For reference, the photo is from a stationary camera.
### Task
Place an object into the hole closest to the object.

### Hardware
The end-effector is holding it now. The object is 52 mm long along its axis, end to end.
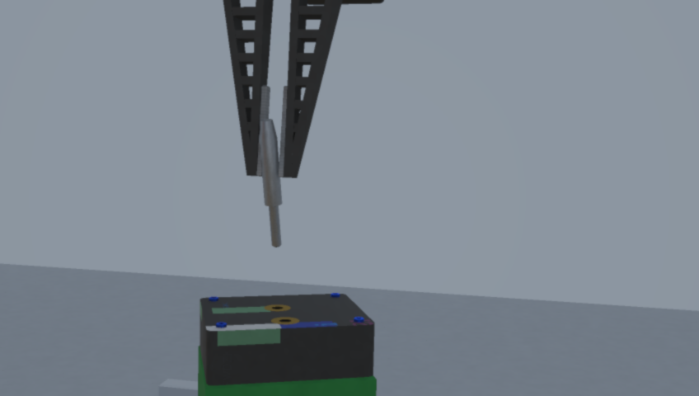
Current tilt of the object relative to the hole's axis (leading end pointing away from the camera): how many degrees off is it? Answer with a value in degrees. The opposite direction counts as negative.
12
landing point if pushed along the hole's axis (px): (275, 306)
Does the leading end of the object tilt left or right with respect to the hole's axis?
right
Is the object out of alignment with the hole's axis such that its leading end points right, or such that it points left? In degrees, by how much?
right, 5 degrees
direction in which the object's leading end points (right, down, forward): [0.05, 0.95, 0.31]
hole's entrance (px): (277, 307)
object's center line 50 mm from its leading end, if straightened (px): (278, 121)
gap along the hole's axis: 25 mm
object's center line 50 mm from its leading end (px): (267, 124)
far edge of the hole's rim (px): (277, 306)
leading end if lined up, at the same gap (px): (278, 247)
